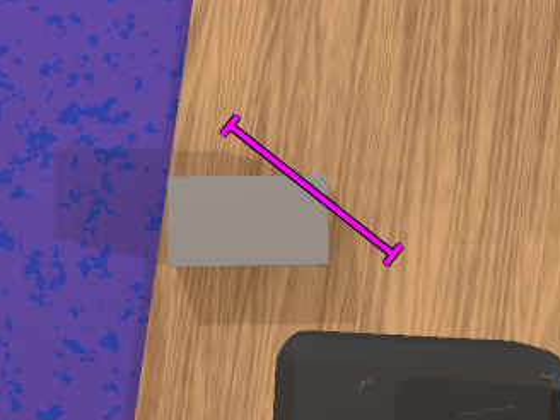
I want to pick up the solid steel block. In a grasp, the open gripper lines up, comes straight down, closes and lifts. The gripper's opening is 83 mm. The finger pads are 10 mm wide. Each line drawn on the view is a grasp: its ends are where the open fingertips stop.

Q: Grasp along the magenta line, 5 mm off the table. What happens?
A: It slips out as the fingers close.
